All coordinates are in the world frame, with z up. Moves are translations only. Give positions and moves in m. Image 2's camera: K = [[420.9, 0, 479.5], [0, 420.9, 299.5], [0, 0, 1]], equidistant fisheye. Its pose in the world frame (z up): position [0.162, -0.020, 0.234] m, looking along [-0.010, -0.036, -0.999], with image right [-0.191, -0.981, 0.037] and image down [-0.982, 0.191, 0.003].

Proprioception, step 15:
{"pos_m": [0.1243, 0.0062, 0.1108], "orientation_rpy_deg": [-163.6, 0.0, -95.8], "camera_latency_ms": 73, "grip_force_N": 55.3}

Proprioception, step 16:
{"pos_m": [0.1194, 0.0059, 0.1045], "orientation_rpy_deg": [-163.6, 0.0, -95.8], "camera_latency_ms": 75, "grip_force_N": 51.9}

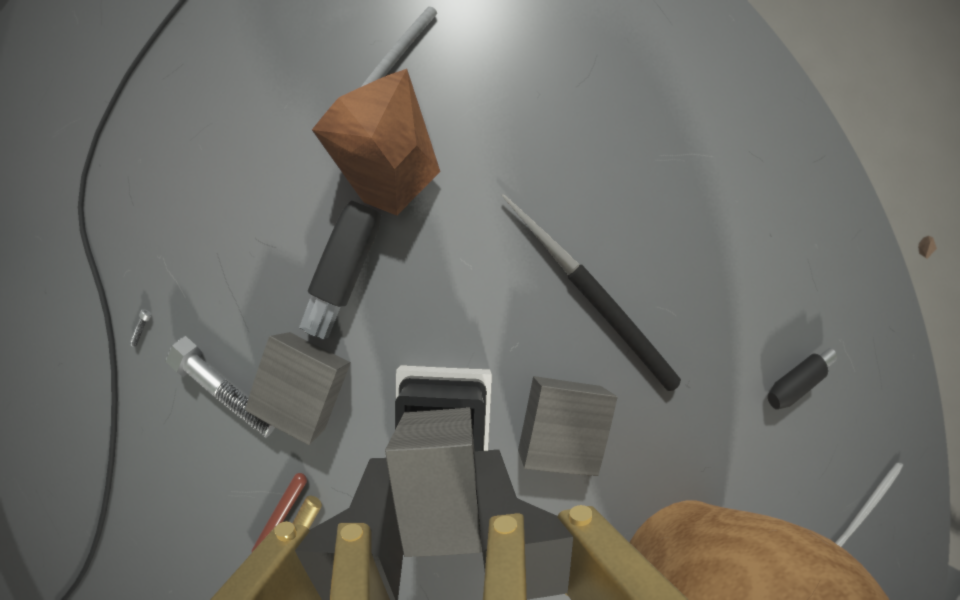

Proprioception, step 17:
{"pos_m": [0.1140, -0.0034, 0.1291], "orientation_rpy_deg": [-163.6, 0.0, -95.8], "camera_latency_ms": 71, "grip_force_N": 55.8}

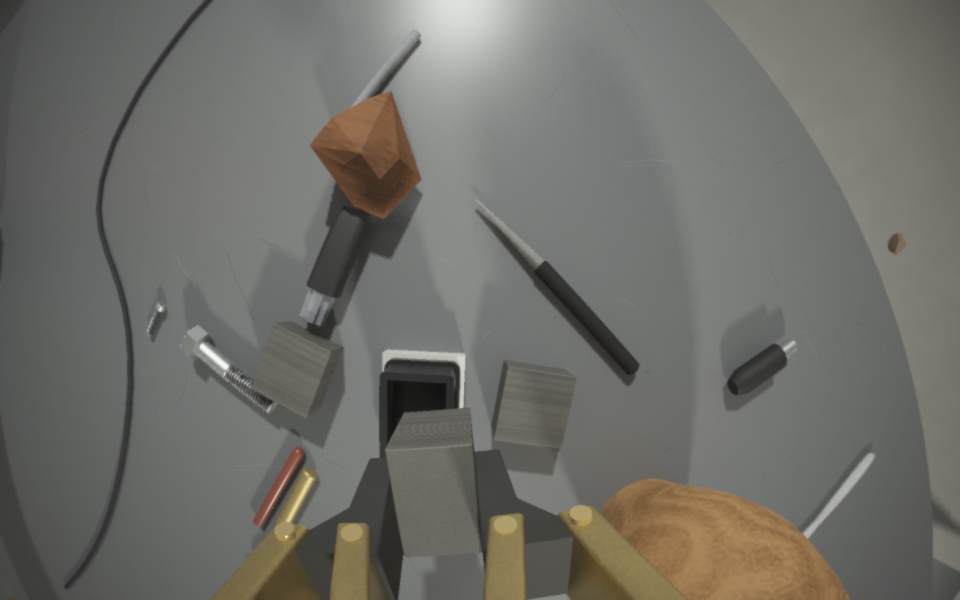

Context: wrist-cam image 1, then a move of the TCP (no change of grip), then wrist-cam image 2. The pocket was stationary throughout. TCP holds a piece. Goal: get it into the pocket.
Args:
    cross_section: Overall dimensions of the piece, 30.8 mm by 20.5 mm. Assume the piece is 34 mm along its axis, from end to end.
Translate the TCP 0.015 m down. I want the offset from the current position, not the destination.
[0.0000, 0.0000, -0.0150]
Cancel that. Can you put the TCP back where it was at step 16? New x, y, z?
[0.1194, 0.0059, 0.1045]
